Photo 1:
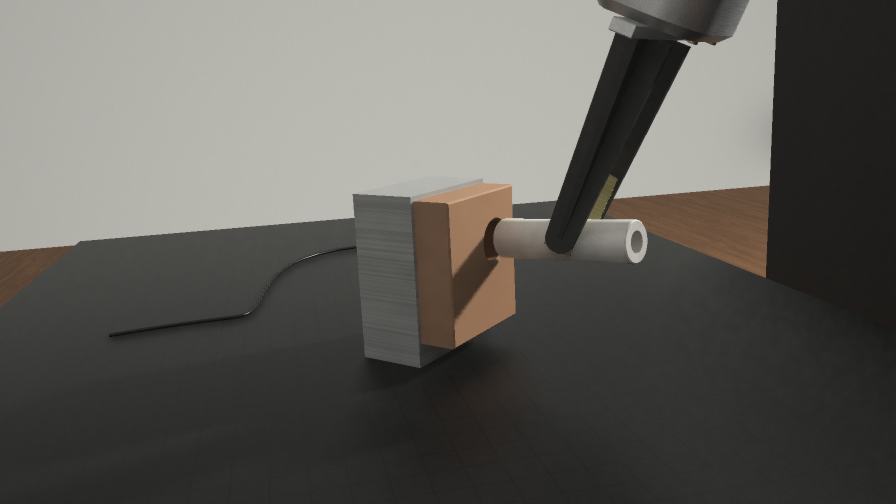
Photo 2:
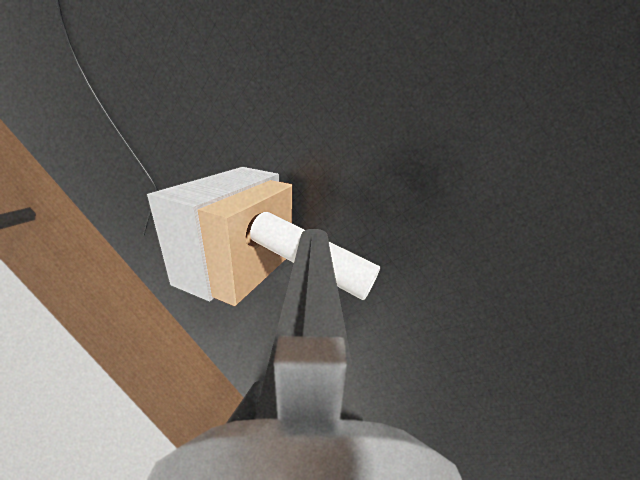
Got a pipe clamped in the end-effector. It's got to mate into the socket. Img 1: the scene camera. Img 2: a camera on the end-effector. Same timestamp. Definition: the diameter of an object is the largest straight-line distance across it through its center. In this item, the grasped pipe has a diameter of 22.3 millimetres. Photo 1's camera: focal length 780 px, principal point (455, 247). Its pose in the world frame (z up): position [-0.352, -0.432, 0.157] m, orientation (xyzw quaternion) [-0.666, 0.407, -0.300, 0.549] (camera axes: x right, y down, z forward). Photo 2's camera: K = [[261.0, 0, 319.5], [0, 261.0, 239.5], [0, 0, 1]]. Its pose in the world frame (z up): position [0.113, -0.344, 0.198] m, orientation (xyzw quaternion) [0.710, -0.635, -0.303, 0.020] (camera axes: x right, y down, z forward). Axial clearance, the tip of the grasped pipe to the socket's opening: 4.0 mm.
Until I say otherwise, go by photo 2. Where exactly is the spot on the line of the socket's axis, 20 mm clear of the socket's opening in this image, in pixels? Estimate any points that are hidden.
(281, 238)
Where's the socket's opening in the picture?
(257, 231)
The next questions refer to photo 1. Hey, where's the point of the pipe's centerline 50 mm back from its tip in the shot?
(579, 240)
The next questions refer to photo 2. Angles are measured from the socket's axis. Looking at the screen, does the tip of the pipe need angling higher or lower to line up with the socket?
Lower
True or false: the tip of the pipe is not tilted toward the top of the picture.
False
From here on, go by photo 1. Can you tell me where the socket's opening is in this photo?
(495, 240)
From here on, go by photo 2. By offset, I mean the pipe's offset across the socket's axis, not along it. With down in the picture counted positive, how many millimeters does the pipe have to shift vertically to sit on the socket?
4.0 mm
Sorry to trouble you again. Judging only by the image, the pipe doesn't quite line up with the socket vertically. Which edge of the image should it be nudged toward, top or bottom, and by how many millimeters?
Bottom, 4.0 mm
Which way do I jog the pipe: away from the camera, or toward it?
away
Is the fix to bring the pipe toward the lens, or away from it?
Away from the lens, 3.2 mm.
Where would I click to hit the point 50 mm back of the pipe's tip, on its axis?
(323, 258)
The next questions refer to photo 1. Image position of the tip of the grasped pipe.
(505, 238)
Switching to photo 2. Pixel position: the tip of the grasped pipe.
(261, 226)
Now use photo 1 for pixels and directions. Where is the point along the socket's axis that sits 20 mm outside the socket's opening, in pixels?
(526, 243)
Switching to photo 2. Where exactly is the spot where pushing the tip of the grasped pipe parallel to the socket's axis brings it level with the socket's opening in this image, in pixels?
(256, 225)
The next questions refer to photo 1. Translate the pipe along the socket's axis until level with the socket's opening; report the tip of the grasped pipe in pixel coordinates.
(499, 237)
